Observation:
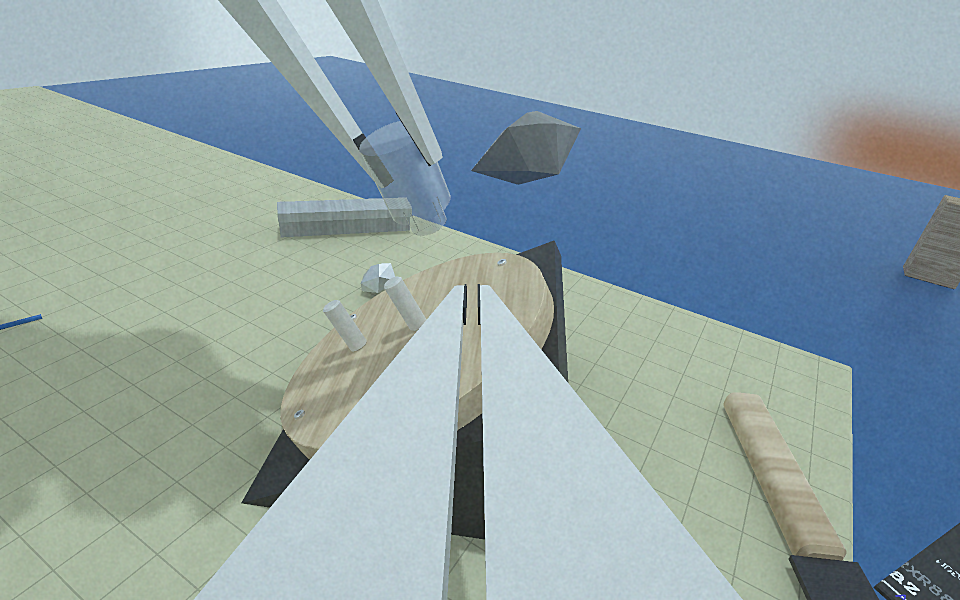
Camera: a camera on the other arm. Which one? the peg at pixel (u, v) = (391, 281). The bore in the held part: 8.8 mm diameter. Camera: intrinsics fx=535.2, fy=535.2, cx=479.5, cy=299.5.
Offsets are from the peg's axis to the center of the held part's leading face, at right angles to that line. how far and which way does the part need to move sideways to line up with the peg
22.9 mm left
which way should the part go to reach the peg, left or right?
left
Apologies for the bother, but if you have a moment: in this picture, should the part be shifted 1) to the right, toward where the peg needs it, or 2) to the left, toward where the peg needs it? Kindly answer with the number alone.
2
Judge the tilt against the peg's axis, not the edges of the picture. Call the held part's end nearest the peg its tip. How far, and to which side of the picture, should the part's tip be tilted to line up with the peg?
4° to the right
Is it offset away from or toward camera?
Toward
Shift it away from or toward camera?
Away
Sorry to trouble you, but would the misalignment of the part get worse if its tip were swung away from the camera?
Yes
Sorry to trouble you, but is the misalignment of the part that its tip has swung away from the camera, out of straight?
Yes
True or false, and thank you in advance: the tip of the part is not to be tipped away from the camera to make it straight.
True
